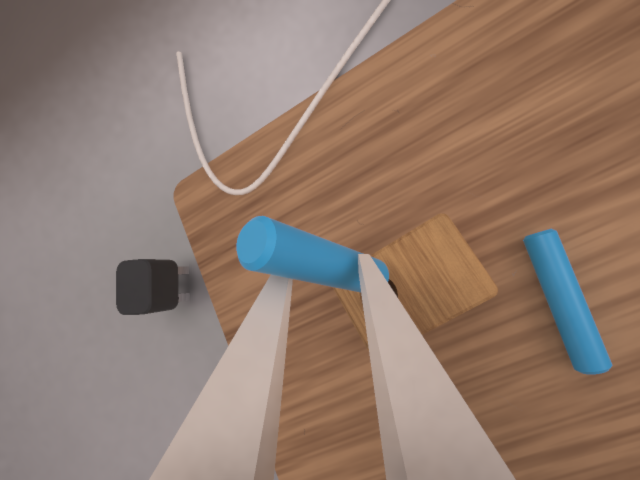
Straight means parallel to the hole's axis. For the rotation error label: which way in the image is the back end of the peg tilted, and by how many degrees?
Left, 19.1°
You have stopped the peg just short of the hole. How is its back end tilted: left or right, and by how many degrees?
Left, 19.1°
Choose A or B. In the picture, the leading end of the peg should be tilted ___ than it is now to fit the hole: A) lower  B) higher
B
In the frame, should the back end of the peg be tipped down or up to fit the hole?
down
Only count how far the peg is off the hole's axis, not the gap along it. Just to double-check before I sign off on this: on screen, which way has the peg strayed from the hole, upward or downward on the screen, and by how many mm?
Upward, 10 mm
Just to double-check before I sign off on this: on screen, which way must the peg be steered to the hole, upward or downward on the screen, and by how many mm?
Downward, 10 mm
